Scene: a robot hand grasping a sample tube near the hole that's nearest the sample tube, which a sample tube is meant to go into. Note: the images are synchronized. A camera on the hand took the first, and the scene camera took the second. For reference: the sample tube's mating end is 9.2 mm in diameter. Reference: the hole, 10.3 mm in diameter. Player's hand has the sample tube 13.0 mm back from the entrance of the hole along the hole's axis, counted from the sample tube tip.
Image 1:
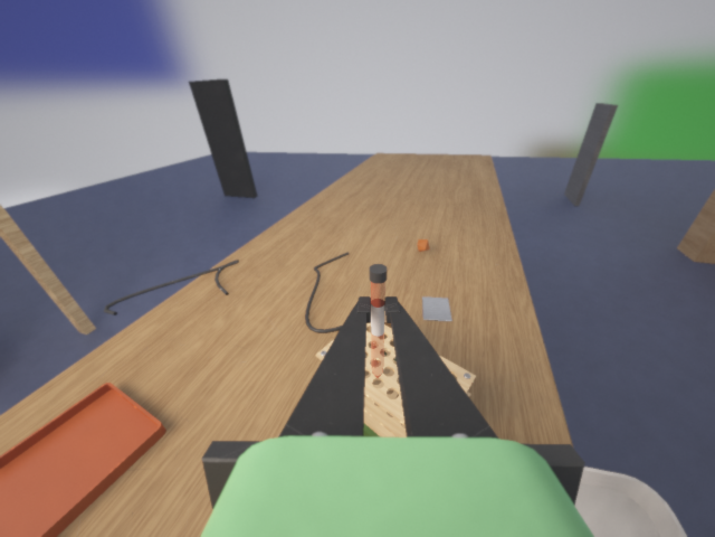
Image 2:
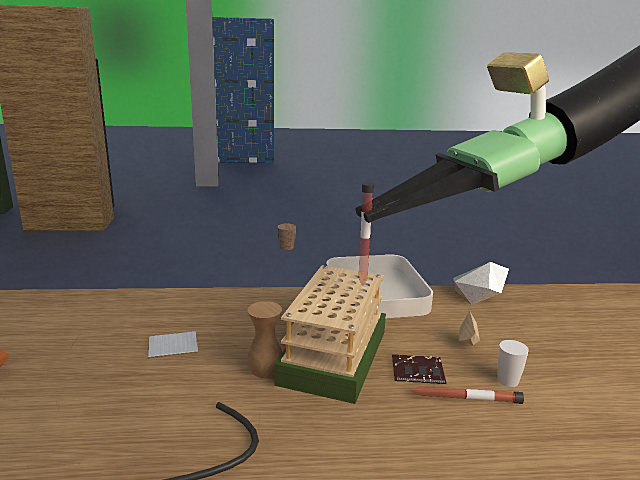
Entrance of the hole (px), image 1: (378, 383)
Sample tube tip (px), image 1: (377, 377)
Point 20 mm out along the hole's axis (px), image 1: (378, 367)
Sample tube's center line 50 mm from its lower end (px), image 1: (377, 332)
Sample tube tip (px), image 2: (362, 285)
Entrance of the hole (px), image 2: (358, 297)
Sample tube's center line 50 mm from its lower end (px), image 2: (365, 238)
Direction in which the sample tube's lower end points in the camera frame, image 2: [-0.02, 0.93, 0.36]
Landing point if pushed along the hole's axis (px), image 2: (361, 297)
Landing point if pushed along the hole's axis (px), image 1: (377, 387)
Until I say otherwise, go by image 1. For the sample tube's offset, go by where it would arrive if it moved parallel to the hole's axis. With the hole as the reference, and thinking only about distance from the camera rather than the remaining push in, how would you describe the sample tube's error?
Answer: Closer to the camera than the target
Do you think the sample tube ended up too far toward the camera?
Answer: Yes
